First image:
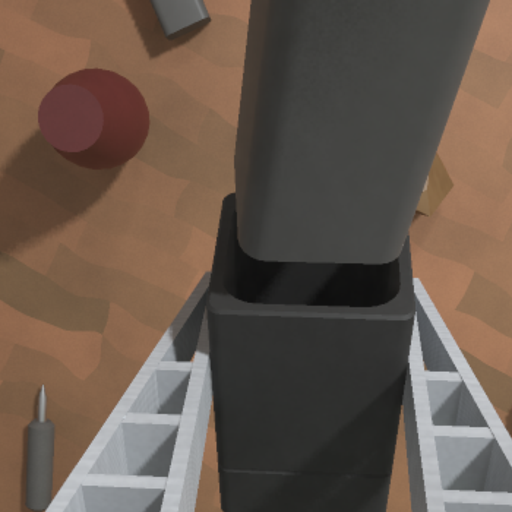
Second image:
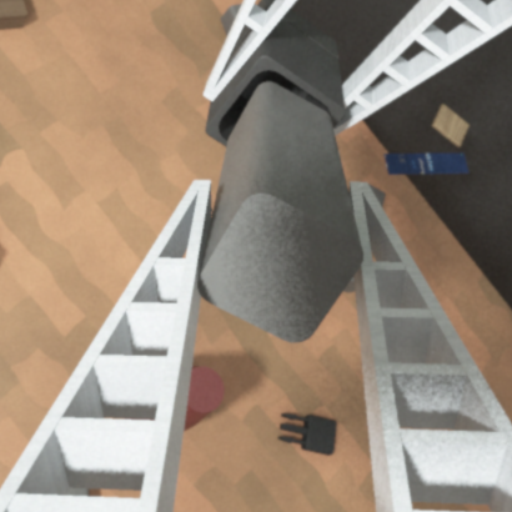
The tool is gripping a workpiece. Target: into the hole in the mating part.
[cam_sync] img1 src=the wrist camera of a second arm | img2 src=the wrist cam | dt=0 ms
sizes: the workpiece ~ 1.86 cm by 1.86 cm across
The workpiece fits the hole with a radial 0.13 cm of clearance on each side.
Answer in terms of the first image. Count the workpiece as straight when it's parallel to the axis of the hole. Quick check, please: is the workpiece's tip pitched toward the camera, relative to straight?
No
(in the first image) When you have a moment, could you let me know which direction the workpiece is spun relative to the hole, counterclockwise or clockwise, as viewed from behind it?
Counterclockwise
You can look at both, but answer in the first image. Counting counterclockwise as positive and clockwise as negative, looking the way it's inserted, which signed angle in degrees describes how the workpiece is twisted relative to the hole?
7.2°
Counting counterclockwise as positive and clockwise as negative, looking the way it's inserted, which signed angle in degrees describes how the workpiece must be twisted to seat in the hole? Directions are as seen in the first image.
-7.2°
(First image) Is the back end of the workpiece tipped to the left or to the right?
right
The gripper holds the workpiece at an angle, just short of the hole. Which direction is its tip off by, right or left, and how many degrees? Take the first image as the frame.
Left, 7.3 degrees
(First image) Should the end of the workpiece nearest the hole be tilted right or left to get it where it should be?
right
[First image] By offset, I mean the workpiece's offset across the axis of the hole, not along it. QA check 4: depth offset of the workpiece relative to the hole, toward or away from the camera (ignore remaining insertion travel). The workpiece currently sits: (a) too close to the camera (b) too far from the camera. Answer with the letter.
a
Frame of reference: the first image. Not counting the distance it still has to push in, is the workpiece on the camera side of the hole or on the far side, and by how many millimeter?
On the camera side, 2.3 mm.
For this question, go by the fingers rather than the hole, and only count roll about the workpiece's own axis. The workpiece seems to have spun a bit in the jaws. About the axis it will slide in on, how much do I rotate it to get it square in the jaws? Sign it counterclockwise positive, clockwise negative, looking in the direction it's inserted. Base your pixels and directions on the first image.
29.0°
